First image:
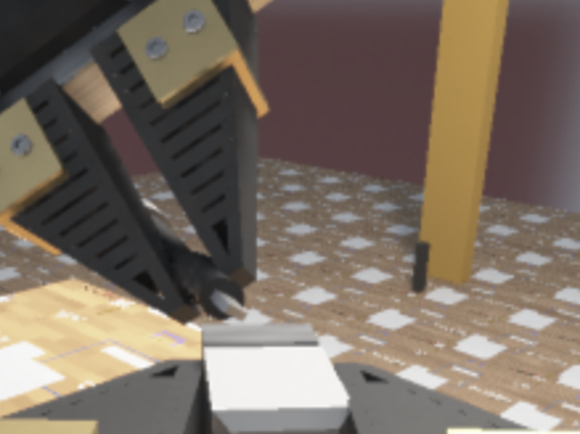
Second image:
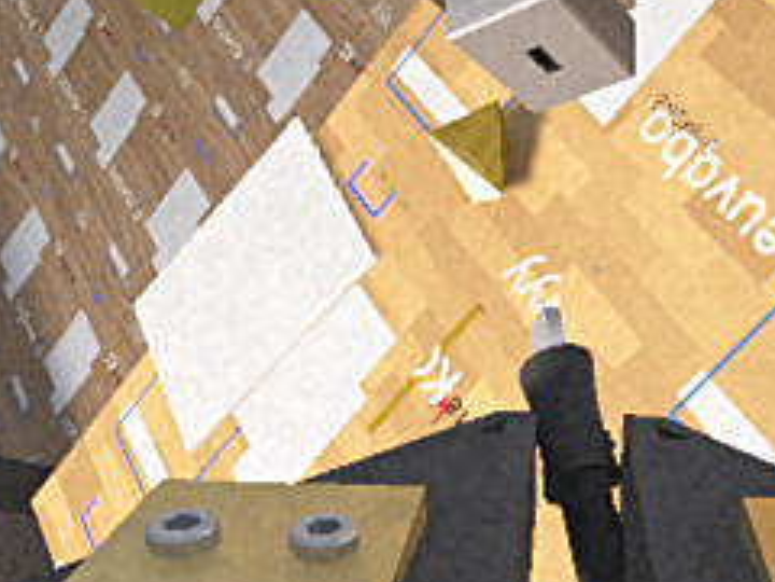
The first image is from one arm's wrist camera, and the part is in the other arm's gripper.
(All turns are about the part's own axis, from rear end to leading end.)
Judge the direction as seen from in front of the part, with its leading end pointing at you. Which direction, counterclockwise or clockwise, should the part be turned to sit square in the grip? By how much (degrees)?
22 degrees clockwise

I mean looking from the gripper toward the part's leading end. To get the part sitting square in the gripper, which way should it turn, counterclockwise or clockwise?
Counterclockwise

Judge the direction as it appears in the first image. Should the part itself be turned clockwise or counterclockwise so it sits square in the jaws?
Clockwise

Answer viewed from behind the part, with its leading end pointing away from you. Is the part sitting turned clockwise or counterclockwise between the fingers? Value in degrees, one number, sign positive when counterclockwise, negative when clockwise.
-22

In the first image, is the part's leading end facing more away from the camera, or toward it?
Toward
